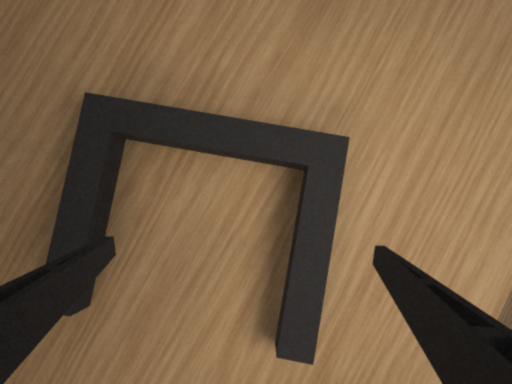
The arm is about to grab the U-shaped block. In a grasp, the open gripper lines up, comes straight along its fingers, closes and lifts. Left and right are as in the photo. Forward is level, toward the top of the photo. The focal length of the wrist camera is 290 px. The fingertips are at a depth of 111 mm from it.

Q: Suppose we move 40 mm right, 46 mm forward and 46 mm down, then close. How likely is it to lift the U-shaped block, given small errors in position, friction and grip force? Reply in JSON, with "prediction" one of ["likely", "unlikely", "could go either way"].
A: {"prediction": "unlikely"}
